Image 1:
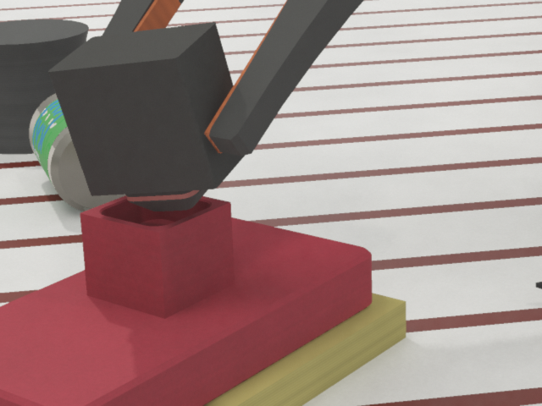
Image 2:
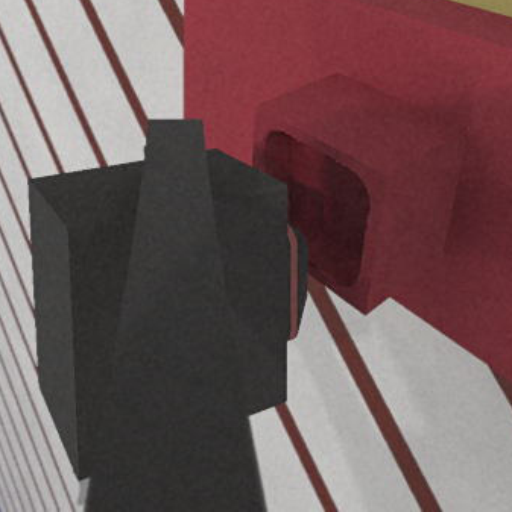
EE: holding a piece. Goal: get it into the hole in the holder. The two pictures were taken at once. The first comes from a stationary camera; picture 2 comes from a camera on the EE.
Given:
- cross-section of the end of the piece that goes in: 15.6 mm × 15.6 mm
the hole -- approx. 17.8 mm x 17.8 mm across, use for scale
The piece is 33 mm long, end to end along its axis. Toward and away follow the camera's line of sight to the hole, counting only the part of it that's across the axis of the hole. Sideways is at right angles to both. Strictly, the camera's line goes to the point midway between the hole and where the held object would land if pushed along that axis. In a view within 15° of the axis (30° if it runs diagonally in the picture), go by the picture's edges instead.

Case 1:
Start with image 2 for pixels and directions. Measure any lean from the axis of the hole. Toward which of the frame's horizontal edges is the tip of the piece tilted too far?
Toward the bottom edge

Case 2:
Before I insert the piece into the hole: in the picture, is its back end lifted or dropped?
Lifted
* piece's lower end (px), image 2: (286, 256)
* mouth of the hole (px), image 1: (155, 207)
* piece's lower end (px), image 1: (180, 199)

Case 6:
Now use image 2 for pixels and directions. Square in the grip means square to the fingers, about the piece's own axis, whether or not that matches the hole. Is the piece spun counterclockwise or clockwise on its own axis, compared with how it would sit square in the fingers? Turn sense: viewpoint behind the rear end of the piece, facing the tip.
counterclockwise
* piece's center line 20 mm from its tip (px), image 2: (153, 291)

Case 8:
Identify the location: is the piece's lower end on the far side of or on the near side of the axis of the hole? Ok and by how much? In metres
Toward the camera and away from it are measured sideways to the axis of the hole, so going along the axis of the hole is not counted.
far side, 0.0059 m

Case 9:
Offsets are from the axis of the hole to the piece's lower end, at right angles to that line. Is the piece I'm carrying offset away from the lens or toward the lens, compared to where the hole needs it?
It's offset away from the lens.
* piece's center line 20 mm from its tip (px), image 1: (151, 108)
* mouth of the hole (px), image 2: (308, 206)

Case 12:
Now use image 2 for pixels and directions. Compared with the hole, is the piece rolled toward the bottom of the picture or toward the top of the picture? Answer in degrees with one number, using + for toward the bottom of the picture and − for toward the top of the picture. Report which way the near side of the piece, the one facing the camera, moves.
-14

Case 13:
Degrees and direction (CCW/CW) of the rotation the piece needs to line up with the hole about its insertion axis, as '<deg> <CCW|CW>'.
14 CW
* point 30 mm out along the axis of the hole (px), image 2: (122, 312)
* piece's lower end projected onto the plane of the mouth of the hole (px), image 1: (181, 214)
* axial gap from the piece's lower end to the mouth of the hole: 0.0031 m

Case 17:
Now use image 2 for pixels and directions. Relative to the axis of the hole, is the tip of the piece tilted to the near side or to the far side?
near side

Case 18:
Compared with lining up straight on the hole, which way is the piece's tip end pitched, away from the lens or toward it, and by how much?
Toward the lens, 3°
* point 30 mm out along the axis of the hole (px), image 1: (146, 63)
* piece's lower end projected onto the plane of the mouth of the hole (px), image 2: (301, 247)
